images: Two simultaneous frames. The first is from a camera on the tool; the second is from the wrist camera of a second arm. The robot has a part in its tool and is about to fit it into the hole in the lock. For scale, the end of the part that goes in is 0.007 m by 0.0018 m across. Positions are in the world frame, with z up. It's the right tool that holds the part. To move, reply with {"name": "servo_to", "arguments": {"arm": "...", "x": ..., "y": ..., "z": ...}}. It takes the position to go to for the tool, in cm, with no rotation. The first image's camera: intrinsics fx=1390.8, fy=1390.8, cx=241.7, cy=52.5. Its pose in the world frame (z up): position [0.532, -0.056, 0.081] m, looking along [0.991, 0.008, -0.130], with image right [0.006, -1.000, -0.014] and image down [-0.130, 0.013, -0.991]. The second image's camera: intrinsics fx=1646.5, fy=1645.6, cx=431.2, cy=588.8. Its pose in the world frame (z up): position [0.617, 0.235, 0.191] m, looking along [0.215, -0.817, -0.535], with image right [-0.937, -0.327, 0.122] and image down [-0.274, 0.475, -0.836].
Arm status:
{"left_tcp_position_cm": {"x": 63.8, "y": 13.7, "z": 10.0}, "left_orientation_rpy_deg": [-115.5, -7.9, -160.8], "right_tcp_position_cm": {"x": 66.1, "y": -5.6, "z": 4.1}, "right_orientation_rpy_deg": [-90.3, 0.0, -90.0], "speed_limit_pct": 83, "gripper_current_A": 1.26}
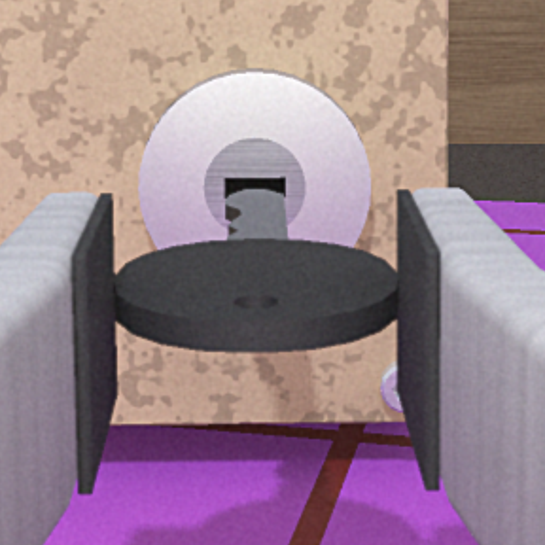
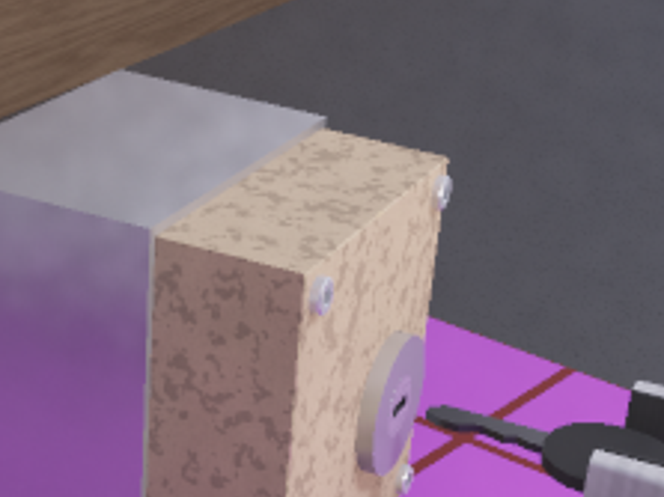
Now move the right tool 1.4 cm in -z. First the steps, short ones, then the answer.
Now at {"x": 66.1, "y": -5.6, "z": 4.1}
Move by {"x": 0.0, "y": 0.0, "z": -1.4}
x: 66.1 + 0.0 = 66.1
y: -5.6 + 0.0 = -5.6
z: 4.1 - 1.4 = 2.7
Final answer: {"name": "servo_to", "arguments": {"arm": "right", "x": 66.1, "y": -5.6, "z": 2.7}}
